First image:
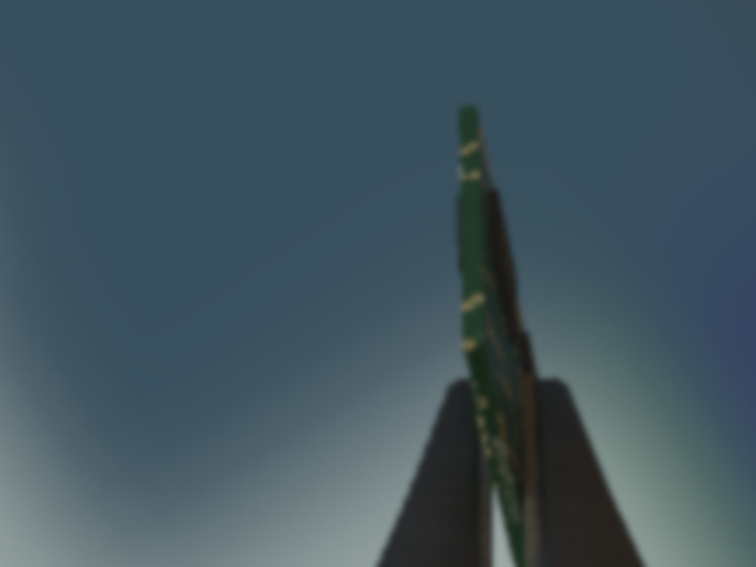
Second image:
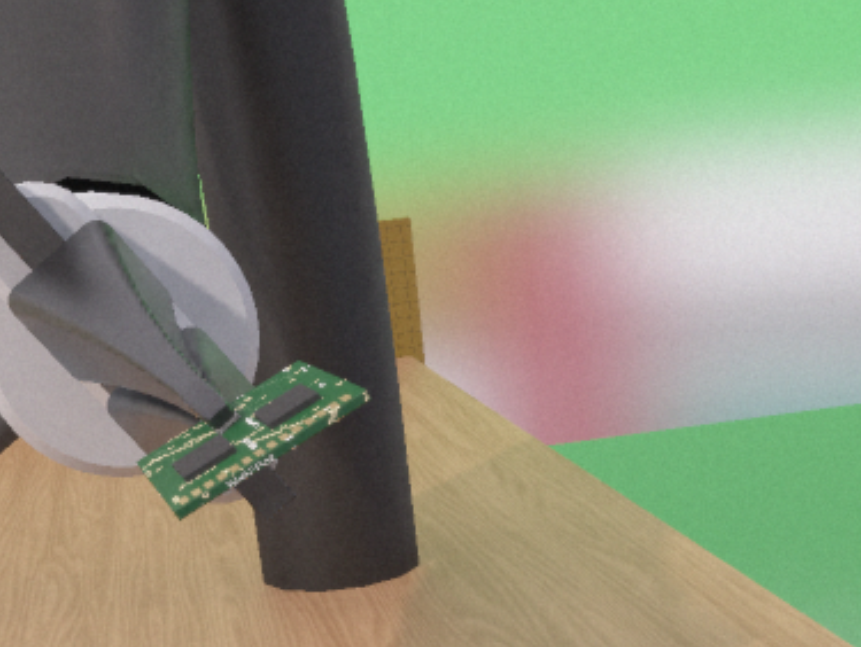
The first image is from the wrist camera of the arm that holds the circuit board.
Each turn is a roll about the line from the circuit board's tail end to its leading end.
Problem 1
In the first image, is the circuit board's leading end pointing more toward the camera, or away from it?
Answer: away
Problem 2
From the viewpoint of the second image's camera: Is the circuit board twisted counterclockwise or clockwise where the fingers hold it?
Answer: clockwise
